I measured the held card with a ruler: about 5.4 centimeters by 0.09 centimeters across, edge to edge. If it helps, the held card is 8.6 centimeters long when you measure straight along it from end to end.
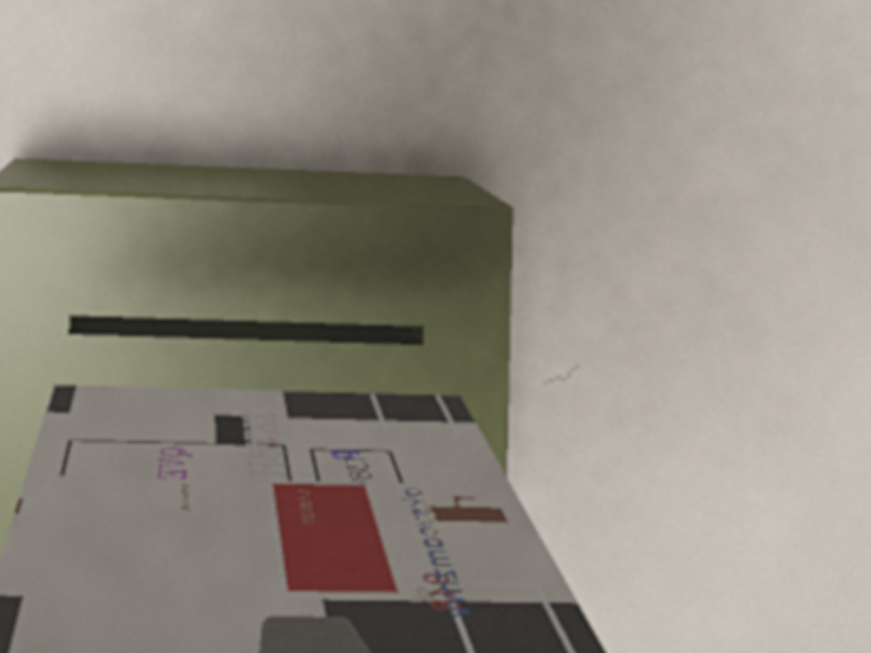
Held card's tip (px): [259, 393]
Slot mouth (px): [248, 330]
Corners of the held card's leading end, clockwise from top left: [64, 384], [449, 394], [449, 401], [63, 391]
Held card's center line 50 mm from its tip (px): [289, 608]
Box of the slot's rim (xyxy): [67, 314, 424, 345]
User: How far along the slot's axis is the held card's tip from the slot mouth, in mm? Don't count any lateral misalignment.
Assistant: Hard to tell from nearly end-on: roughly 16 to 37 mm. A side view would settle it.
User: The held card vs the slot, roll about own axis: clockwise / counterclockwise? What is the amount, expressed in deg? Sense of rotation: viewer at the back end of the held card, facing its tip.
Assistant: 0.0 deg
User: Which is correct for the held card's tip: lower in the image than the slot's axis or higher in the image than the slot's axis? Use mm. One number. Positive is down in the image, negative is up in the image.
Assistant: 0
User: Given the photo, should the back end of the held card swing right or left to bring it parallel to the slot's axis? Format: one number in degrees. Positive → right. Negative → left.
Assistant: 0.1
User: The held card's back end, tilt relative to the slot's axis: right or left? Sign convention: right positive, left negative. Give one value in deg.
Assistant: -0.1
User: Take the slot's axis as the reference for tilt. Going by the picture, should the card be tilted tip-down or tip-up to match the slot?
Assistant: tip-down
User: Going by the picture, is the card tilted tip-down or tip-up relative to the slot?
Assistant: tip-up
